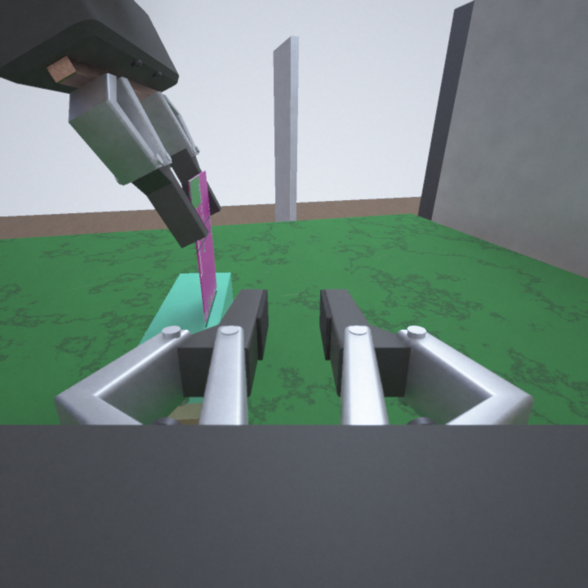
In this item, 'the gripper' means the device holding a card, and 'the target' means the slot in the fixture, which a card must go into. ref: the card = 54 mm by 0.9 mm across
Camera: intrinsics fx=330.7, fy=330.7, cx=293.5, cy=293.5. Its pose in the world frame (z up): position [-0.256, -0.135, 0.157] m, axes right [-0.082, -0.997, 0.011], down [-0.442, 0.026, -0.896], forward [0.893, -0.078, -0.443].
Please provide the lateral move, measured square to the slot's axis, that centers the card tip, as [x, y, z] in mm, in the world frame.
[0.0, 0.2, 0.0]
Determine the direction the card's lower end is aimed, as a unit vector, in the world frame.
[-0.01, 0.00, -1.00]
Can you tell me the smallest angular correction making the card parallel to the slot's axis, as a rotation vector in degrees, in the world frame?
[0, 0, 0]
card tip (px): (211, 303)
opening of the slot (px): (211, 307)
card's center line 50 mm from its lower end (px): (204, 234)
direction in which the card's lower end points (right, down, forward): [-0.01, 0.90, 0.44]
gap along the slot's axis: 0.0032 m
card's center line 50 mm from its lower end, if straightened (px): (203, 234)
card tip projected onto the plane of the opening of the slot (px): (212, 307)
